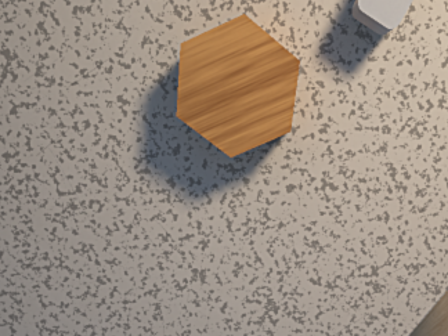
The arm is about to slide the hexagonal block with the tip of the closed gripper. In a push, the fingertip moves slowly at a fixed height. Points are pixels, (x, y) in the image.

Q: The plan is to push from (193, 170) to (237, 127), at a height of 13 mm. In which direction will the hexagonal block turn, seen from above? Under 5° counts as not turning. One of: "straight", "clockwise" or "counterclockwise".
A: counterclockwise
